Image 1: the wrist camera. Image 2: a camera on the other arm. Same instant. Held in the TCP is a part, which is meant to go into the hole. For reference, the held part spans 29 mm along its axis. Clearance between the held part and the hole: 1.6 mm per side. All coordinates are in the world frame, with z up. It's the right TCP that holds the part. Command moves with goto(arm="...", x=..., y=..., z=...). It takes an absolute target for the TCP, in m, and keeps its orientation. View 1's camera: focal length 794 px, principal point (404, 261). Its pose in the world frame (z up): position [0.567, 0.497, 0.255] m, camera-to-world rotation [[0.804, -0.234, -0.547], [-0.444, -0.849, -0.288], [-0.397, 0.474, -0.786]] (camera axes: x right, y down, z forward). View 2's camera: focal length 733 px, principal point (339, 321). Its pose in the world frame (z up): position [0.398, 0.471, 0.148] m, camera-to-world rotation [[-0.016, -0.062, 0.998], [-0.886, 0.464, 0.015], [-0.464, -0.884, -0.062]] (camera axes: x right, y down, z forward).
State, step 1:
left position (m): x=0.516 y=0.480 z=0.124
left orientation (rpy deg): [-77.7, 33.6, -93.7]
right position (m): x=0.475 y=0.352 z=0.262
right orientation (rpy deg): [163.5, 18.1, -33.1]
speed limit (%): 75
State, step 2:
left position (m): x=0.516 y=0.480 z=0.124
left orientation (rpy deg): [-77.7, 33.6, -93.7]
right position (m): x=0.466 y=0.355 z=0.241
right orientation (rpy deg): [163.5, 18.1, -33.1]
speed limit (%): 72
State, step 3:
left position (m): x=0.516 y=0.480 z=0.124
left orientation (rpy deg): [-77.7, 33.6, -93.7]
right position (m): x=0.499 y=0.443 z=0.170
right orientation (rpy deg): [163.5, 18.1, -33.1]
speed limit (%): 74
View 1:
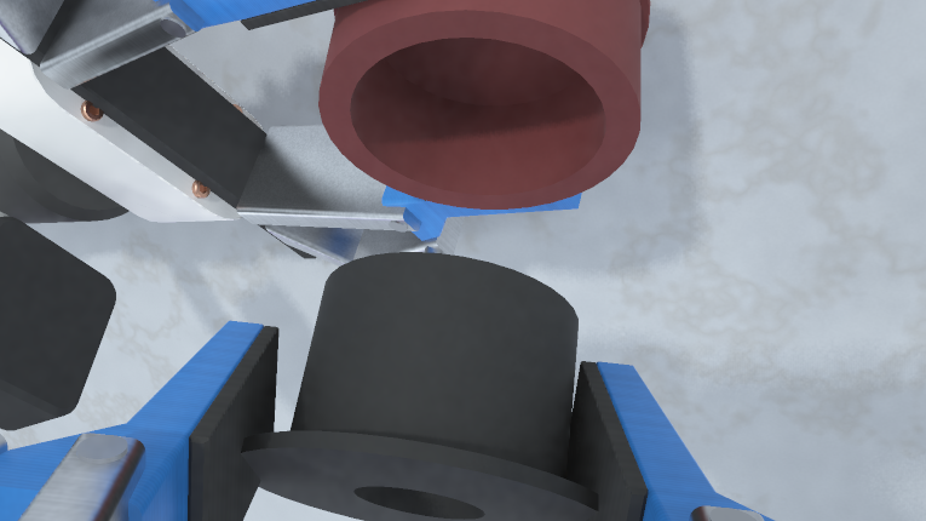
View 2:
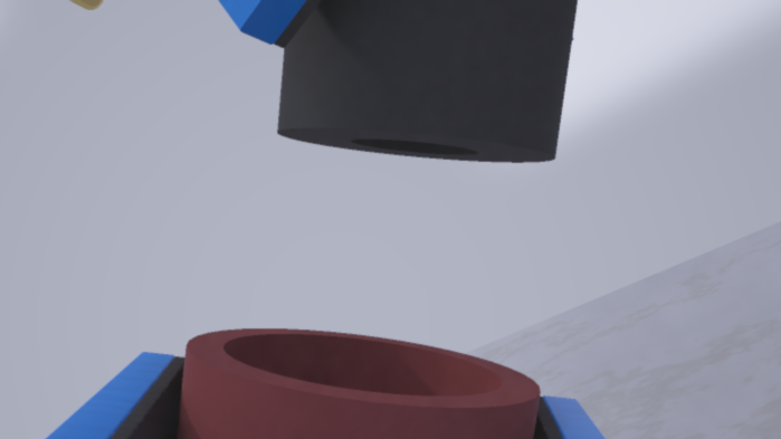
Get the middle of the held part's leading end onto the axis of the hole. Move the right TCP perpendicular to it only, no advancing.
goto(arm="right", x=0.502, y=0.446, z=0.172)
